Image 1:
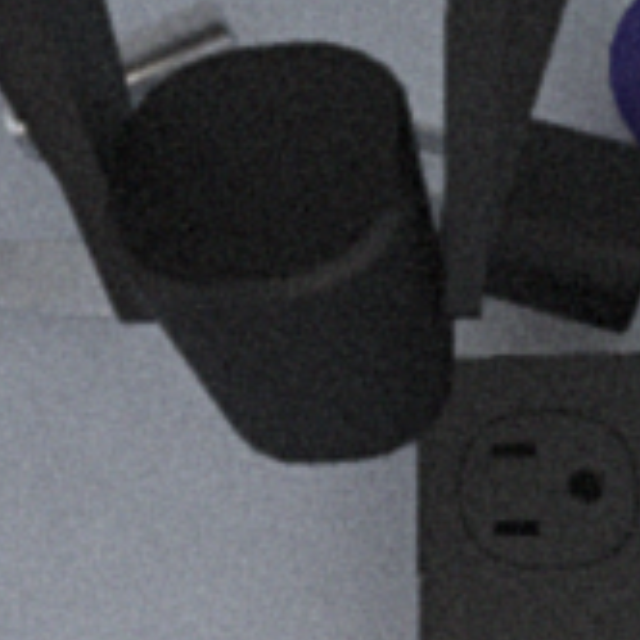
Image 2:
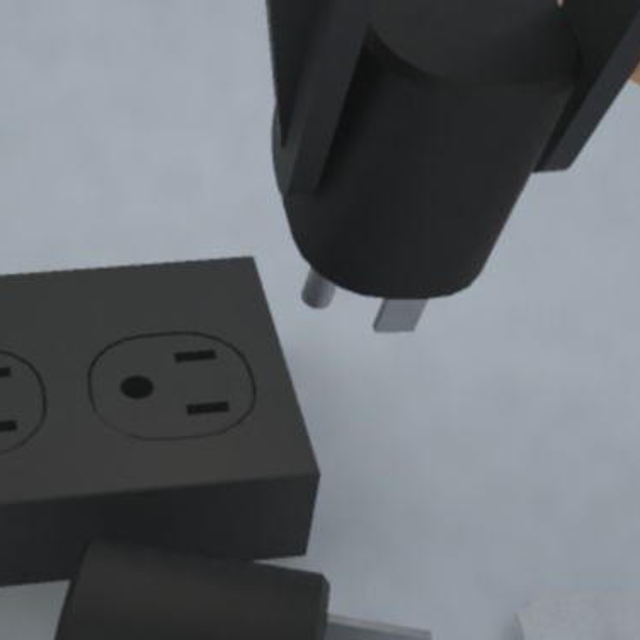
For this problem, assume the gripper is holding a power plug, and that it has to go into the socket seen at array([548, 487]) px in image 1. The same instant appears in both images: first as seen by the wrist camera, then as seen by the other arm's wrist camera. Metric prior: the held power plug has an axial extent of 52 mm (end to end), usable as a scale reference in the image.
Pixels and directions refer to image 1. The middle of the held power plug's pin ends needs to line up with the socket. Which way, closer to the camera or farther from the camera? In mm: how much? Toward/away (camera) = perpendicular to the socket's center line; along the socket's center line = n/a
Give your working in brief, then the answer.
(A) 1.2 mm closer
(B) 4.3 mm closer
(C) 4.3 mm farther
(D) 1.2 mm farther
Image 1: bottom at (364, 412), socket at (548, 487)
Image 2: bottom at (351, 299), socket at (171, 384)
Let g be the gap along the axis, d the offset away from image 1's camera, and s the offset to the right in image 1
s ≈ -27.0 mm
In image 1 it looks 2.1 mm out along the axis: 0.29 g + 0.91 d + 0.29 s = 2.1
In image 2 it looks 14.3 mm out along the axis: 0.72 g - 0.69 d - 0.09 s = 14.3
Solving: g = 20.6 mm, d = 4.3 mm
So: B
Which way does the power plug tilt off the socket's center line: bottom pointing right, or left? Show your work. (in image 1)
Bottom at (364, 412)
50 mm back along its center line: (260, 167)
If it were straight, that would be at (316, 219)
The difference has a component of 62.0 px left
At about 10.86 px/mm, that's 62.0 / 10.86 = 5.7 mm
Its back end leans asin(5.7 / 50) = 7° that way, so its bottom points right
So: Right
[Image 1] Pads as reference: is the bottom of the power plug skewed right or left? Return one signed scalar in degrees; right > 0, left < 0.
8
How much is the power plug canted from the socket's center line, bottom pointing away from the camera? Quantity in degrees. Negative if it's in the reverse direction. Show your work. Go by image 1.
Bottom at (364, 412)
50 mm back along its center line: (260, 167)
If it were straight, that would be at (316, 219)
The difference has a component of 56.3 px farther from the camera
At about 9.49 px/mm, that's 56.3 / 9.49 = 5.9 mm
Its back end leans asin(5.9 / 50) = 7° that way, so its bottom points closer to the camera
So: -7
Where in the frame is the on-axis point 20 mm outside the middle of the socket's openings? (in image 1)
(561, 447)
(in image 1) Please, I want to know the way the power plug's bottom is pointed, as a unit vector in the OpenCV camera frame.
[0.13, 0.43, 0.89]
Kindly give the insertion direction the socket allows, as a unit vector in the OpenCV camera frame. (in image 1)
[0.02, 0.32, 0.95]
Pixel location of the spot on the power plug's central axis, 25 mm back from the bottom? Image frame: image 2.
(400, 176)
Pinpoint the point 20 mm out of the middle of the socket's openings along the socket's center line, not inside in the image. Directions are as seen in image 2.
(175, 291)
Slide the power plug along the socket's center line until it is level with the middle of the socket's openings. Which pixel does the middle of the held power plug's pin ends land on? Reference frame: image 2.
(334, 393)
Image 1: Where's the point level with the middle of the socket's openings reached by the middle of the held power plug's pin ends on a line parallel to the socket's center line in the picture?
(375, 457)
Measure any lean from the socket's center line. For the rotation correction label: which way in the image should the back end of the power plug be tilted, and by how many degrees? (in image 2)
Left, 8°
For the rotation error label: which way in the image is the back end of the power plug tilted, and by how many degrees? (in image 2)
Right, 8°
